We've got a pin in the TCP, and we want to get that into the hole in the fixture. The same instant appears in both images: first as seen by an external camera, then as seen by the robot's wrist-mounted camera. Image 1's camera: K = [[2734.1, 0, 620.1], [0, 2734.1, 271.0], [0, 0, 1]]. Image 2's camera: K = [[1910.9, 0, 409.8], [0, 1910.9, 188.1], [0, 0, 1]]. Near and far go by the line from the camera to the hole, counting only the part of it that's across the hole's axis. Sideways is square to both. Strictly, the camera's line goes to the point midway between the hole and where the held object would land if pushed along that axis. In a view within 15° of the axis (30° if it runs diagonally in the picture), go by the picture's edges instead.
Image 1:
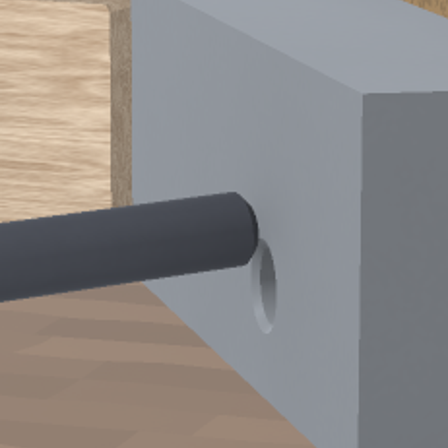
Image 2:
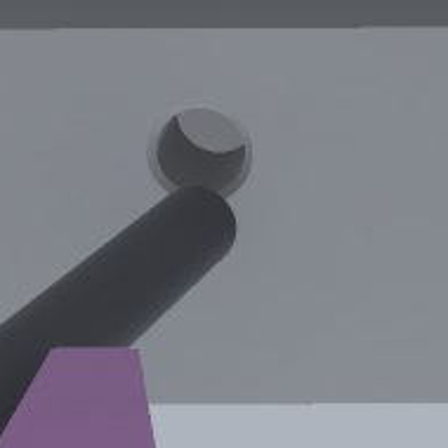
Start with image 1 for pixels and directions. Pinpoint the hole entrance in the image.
(263, 285)
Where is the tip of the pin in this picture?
(246, 227)
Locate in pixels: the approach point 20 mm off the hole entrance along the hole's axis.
(27, 299)
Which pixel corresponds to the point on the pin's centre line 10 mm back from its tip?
(136, 243)
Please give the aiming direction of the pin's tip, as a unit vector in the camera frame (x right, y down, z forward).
[0.84, -0.14, 0.53]
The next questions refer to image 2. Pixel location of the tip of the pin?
(200, 223)
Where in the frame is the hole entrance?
(199, 153)
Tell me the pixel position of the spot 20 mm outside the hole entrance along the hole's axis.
(163, 234)
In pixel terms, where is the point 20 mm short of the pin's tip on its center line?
(111, 299)
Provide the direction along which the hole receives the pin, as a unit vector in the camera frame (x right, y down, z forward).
[0.01, -0.29, 0.96]
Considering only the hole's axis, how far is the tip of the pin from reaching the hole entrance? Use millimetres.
1.5 mm
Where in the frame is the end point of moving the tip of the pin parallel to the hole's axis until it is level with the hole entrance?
(202, 217)
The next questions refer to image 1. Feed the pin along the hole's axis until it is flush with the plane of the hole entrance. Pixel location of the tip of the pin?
(263, 226)
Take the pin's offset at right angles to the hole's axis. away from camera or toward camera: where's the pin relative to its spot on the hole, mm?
toward camera, 1.1 mm
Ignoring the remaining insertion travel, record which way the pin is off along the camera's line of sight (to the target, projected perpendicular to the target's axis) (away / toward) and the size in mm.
Toward, 1.1 mm
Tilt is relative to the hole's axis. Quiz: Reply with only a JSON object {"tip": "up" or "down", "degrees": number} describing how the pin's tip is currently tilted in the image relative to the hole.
{"tip": "up", "degrees": 5}
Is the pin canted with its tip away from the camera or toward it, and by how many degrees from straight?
Tip away from the camera, 9°
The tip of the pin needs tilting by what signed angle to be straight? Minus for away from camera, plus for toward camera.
+9°
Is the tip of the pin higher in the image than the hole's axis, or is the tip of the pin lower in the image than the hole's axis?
higher
